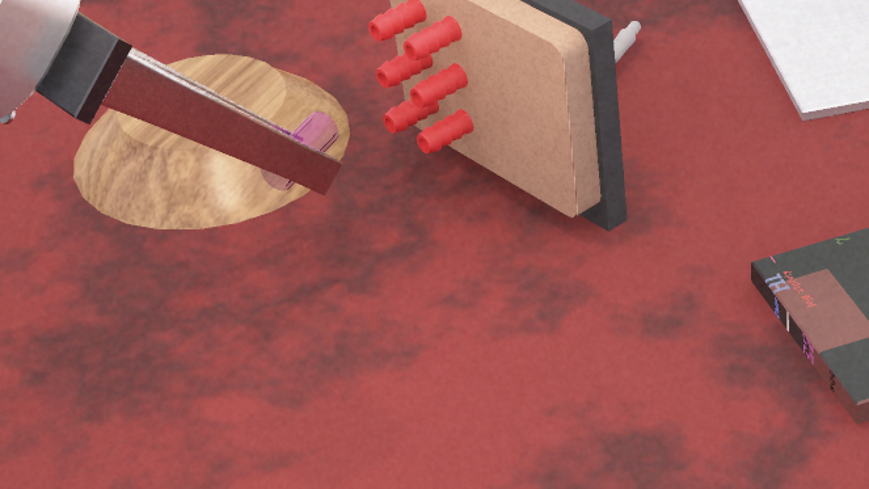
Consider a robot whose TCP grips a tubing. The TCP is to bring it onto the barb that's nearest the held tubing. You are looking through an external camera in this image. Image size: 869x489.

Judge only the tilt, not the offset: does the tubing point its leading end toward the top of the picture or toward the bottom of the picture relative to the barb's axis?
Up
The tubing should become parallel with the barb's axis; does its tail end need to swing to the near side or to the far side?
Far side
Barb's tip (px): (382, 78)
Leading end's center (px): (324, 126)
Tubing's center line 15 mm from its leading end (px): (297, 153)
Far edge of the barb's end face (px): (378, 81)
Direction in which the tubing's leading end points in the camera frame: [0.49, -0.59, 0.64]
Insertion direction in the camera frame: [0.75, -0.46, 0.47]
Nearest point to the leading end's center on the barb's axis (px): (317, 113)
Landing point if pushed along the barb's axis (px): (389, 91)
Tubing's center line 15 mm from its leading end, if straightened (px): (285, 147)
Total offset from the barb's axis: 4.5 mm
